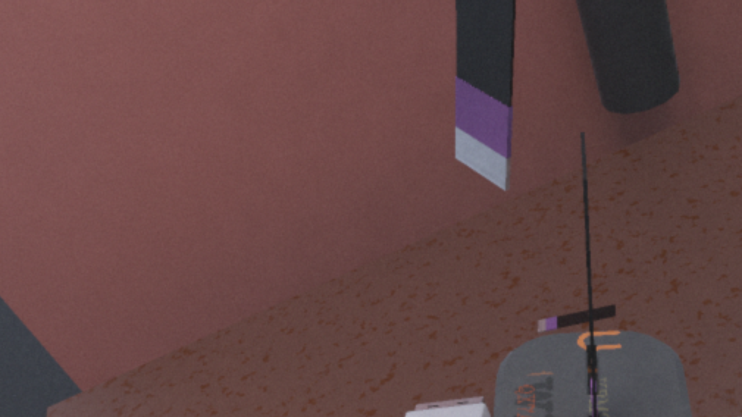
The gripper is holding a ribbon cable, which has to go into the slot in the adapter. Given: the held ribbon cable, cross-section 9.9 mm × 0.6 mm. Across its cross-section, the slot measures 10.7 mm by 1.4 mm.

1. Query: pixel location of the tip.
[482, 173]
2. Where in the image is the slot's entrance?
[592, 367]
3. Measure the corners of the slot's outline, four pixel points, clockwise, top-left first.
[586, 343], [596, 343], [599, 393], [588, 393]
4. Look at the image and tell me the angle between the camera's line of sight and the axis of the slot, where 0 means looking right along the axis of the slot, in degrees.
51°
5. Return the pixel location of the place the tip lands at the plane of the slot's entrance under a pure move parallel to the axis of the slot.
[503, 338]
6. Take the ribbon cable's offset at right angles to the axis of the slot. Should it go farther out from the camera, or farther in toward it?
Farther in toward the camera, 8 mm.
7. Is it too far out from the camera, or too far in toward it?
Too far out from the camera, 8 mm.
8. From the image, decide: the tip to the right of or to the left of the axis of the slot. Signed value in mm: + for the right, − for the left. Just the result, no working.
-12
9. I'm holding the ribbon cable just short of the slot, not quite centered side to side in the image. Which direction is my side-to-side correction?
Rightward.
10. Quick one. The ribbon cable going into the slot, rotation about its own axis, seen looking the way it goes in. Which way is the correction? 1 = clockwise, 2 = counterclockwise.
1
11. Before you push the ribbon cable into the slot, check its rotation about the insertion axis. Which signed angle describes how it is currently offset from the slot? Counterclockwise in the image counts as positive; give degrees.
+40°
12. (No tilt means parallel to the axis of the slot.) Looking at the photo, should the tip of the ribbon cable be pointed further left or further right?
It should be pointed further right.
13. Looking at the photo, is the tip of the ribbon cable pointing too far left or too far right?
It's pointing too far left.
